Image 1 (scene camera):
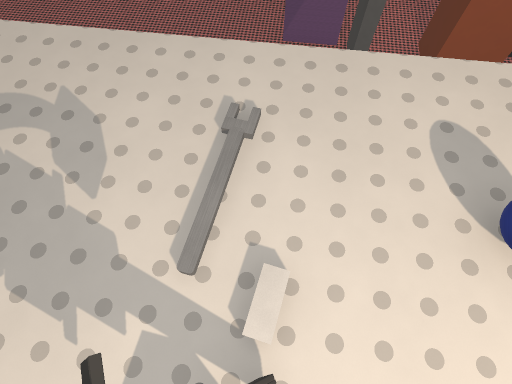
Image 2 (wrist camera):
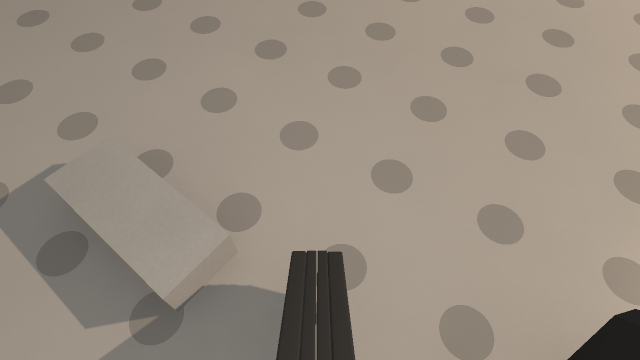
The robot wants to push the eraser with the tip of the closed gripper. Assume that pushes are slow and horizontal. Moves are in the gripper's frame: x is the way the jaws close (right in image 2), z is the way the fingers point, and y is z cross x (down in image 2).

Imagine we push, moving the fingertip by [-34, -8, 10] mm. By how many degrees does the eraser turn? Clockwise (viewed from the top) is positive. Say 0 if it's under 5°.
0

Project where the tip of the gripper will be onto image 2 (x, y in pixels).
[184, 230]

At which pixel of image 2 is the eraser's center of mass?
[141, 215]

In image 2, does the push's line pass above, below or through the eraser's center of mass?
Through it

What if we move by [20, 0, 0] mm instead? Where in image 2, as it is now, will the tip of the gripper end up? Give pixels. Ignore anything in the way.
[400, 278]
